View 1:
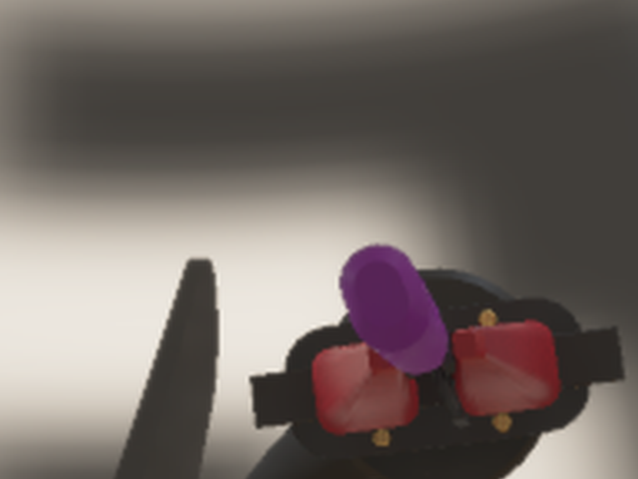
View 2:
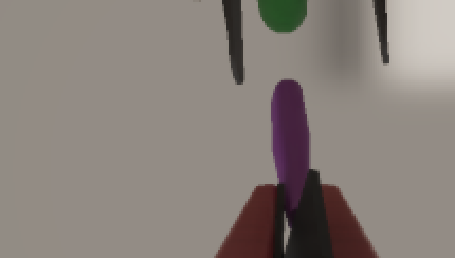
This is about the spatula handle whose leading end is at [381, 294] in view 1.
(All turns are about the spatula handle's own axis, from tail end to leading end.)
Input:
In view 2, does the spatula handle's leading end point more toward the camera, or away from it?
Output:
away
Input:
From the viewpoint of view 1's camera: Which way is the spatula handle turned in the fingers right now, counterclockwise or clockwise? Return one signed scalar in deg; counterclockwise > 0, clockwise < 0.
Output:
15
